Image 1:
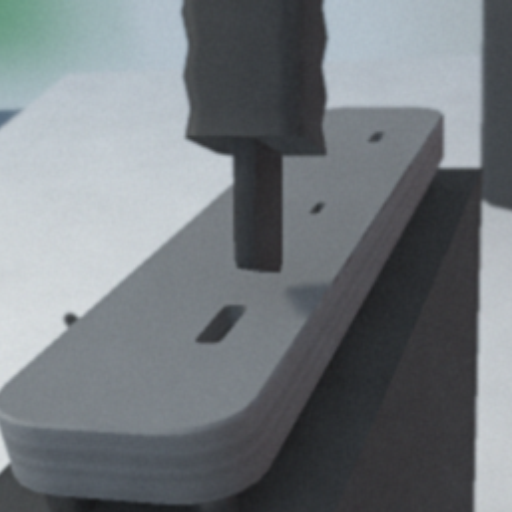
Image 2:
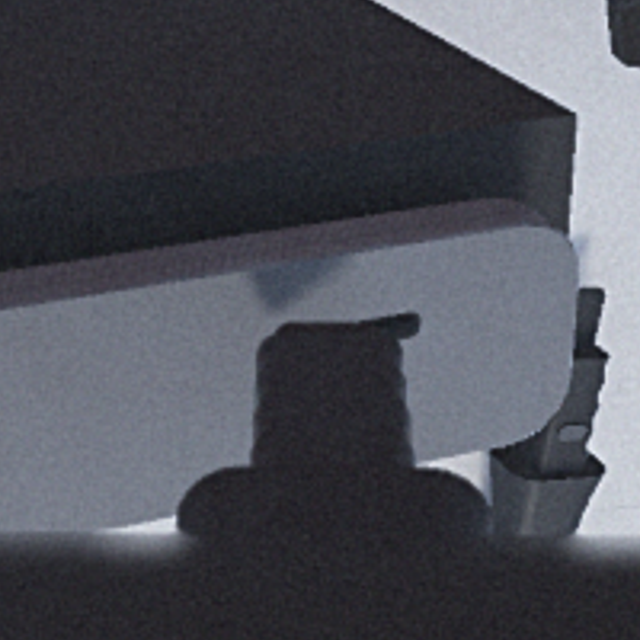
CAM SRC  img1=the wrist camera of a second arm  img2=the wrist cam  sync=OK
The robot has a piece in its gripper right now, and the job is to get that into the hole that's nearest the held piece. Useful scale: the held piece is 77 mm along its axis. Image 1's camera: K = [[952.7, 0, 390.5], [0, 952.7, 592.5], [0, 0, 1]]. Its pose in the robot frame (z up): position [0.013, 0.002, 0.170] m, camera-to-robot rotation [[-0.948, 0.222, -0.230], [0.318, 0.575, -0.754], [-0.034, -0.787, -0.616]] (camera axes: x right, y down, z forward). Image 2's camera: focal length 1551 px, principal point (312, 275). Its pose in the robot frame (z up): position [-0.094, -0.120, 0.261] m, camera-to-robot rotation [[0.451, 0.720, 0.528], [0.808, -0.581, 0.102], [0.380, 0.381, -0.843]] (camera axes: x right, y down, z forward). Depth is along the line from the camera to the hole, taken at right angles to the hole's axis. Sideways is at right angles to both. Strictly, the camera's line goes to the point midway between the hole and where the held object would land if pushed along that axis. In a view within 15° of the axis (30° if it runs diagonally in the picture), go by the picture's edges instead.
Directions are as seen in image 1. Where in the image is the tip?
(259, 270)
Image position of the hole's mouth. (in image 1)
(222, 323)
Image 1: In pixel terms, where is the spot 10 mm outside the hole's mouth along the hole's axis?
(208, 232)
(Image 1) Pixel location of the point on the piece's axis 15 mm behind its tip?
(258, 128)
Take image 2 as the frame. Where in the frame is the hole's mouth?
(372, 332)
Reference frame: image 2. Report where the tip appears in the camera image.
(328, 333)
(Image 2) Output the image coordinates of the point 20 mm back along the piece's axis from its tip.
(330, 435)
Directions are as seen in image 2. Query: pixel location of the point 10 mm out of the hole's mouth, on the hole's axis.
(414, 373)
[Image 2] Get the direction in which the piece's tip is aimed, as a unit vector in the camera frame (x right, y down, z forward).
[0.00, -0.42, 0.91]
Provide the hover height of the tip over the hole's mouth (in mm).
3.7
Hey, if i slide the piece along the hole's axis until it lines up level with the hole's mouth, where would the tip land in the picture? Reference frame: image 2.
(314, 318)
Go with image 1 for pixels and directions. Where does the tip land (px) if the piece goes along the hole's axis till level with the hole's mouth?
(263, 302)
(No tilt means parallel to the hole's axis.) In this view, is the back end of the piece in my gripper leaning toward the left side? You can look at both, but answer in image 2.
Yes
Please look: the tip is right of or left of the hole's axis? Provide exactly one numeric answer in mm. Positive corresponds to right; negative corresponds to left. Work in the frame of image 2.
-3.3
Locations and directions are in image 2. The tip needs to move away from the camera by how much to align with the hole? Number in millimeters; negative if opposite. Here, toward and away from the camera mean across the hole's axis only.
6.4
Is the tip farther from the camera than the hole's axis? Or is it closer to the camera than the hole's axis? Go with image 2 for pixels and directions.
Closer
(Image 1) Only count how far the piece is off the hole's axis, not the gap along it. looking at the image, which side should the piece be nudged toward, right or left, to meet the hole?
left
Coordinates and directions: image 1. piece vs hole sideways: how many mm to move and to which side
4.9 mm, left
